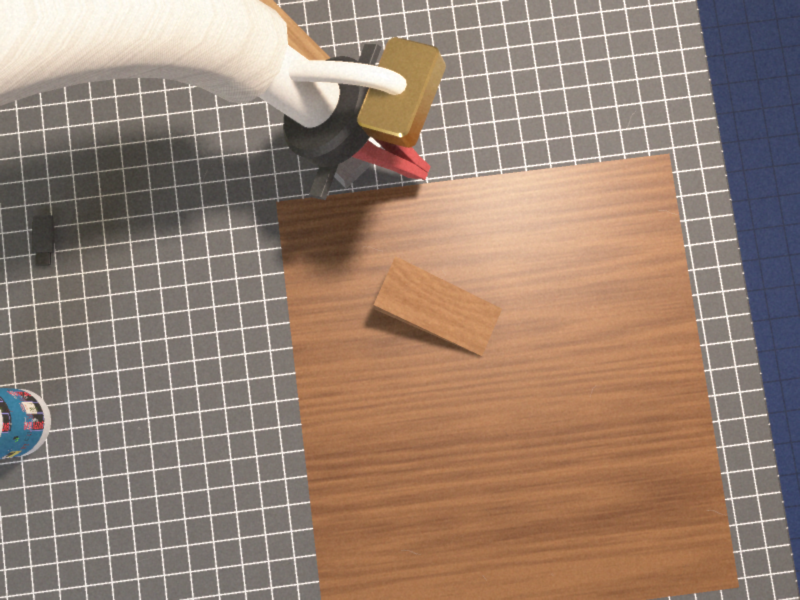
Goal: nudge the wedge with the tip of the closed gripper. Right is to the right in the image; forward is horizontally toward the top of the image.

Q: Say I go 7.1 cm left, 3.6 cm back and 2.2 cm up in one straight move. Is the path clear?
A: Yes
